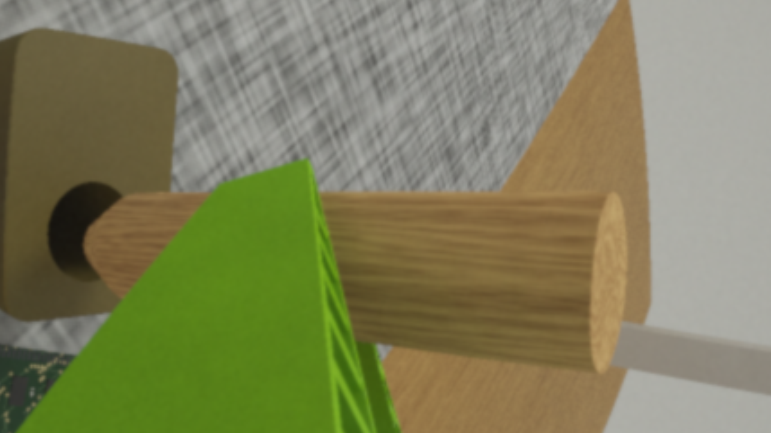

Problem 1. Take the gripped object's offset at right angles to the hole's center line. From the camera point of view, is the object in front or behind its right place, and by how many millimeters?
Behind, 0.8 mm
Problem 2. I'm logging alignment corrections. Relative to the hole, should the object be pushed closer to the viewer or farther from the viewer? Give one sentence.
It should be pushed closer to the viewer.
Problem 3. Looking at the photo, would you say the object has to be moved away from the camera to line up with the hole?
No
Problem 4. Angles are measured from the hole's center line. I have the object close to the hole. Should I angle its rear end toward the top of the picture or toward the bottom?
Bottom
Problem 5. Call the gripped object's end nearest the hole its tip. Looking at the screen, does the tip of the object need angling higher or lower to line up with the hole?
Higher
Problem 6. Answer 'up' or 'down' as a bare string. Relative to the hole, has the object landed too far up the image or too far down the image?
down
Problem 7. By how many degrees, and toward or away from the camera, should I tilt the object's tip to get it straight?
2 degrees, away from the camera.
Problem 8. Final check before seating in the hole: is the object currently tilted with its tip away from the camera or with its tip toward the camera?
It is tilted with its tip 2° toward the camera.
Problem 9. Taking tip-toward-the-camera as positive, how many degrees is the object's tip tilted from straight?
2 degrees
